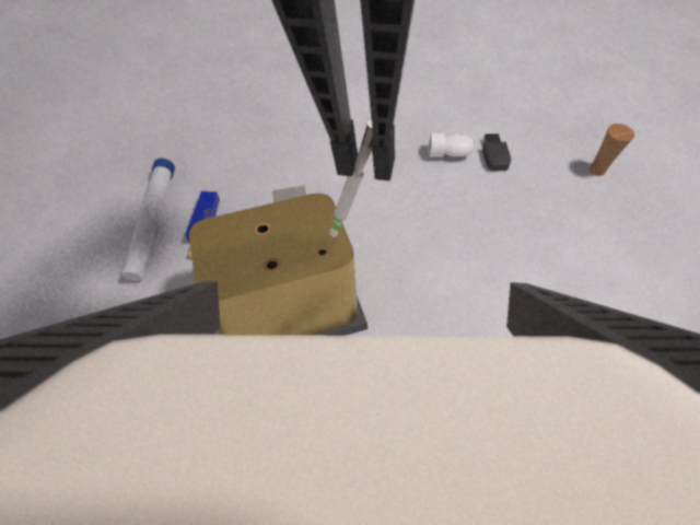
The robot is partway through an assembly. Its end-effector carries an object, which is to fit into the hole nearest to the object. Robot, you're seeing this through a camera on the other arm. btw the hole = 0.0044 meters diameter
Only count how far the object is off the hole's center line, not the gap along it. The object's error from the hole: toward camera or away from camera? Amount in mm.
Toward camera, 2 mm.
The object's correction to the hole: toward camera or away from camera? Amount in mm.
Away from camera, 2 mm.
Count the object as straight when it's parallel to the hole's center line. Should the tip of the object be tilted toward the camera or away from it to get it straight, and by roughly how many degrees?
Away from the camera, 3°
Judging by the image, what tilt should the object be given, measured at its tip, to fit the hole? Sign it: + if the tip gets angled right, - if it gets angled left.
21°
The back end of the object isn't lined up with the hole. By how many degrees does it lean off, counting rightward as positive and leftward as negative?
+21°
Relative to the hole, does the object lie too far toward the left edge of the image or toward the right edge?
It lies too far toward the right edge.
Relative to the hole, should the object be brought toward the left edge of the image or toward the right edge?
It should be brought toward the left edge.
